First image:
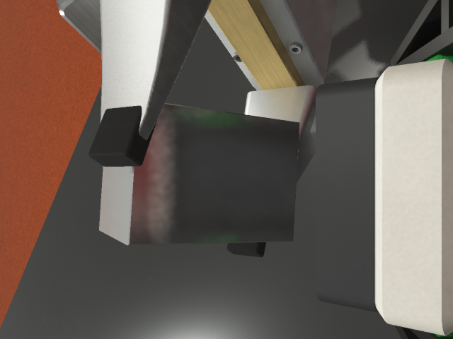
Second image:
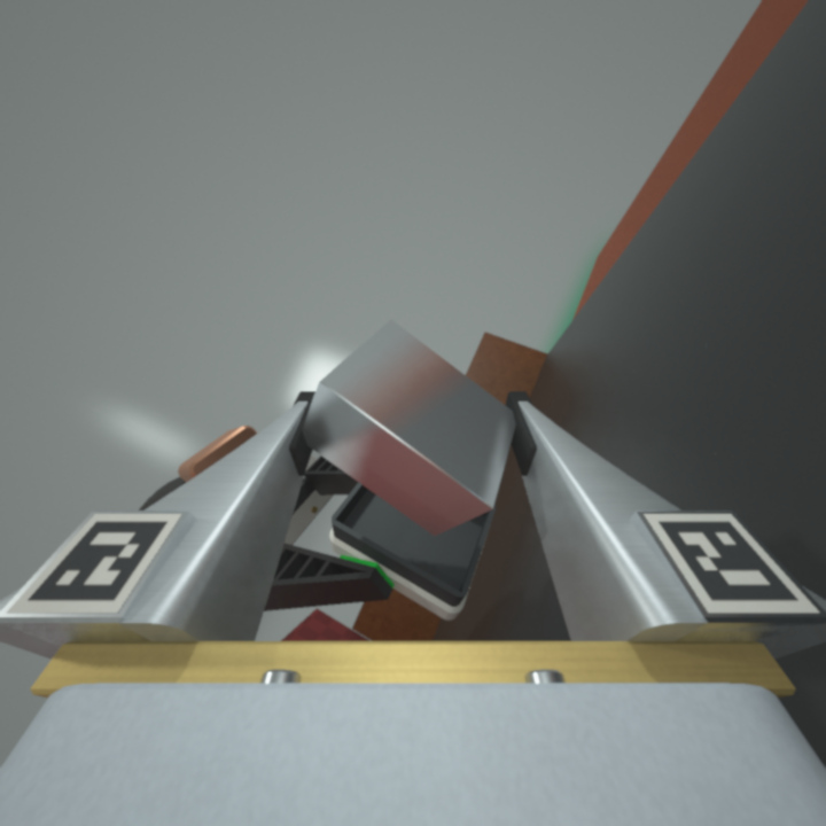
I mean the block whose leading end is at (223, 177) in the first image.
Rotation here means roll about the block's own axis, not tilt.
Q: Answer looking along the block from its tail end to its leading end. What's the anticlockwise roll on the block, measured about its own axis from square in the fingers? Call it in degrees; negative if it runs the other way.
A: -27
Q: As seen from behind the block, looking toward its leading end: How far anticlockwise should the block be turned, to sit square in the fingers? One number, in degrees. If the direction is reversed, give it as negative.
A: 27
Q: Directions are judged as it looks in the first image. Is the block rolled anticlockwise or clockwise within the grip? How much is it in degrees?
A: 27° anticlockwise
